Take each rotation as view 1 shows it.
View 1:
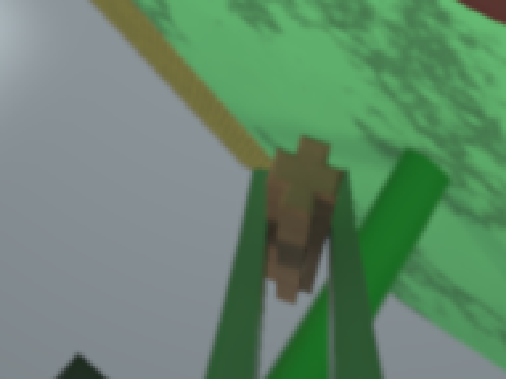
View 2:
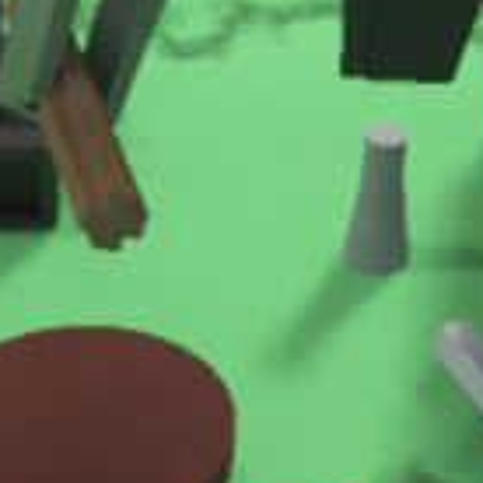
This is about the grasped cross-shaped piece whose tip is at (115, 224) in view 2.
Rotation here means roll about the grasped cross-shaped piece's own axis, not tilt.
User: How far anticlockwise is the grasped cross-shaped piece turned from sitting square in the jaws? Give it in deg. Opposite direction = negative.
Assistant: -16

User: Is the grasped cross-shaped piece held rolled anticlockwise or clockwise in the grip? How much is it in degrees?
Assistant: Clockwise, 16 degrees
